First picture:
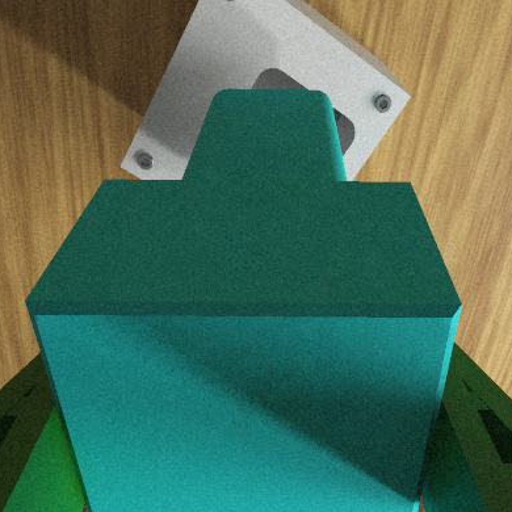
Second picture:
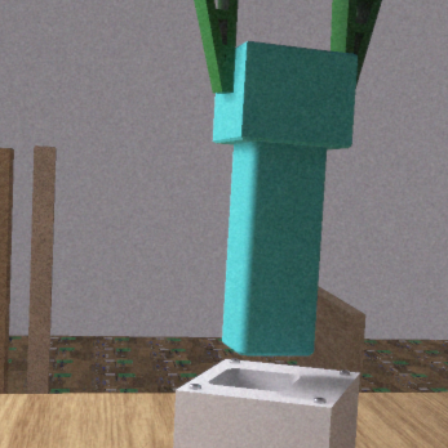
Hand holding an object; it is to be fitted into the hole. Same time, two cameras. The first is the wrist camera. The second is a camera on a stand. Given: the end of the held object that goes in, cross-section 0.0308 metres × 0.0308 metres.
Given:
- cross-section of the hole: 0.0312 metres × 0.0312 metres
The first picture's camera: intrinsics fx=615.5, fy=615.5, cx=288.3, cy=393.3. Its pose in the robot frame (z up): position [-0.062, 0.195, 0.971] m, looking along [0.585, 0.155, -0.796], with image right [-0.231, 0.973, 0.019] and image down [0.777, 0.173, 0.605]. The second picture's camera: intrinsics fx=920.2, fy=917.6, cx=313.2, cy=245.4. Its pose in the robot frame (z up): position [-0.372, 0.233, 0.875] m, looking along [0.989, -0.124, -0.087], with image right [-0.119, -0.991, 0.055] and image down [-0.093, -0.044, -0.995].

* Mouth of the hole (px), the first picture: [285, 145]
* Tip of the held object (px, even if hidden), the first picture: [272, 151]
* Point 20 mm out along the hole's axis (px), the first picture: [286, 167]
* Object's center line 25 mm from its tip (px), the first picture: [269, 185]
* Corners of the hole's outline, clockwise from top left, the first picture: [267, 60], [362, 128], [300, 219], [209, 162]
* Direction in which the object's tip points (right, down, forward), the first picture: [0.00, -0.63, 0.78]
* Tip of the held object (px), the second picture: [267, 349]
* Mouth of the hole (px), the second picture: [255, 379]
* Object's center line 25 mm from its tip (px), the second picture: [270, 286]
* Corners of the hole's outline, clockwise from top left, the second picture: [204, 383], [229, 367], [302, 375], [283, 392]
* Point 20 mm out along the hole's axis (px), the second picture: [257, 329]
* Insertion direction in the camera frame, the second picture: [-0.06, 0.99, 0.09]
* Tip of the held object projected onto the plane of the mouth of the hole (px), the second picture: [265, 380]
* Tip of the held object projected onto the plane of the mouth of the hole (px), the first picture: [272, 138]

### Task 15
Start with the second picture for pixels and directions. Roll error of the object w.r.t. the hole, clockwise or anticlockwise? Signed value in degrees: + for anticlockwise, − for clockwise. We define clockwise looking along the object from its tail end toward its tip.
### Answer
+32

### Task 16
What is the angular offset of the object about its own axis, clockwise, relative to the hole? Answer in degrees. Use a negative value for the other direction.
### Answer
-32

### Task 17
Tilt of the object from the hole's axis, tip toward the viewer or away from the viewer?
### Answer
Toward

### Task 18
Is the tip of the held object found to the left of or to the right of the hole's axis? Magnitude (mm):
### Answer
4.1 mm right

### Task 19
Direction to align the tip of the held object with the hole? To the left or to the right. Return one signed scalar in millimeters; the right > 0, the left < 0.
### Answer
-4.1

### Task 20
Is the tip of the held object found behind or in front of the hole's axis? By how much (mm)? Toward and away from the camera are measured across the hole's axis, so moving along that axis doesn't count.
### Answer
0.8 mm in front

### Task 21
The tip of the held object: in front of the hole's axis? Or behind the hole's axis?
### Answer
In front

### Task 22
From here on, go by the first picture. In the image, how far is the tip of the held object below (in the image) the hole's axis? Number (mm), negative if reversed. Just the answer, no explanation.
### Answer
-2.0

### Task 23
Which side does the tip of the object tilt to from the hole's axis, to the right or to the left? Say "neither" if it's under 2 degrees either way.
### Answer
neither
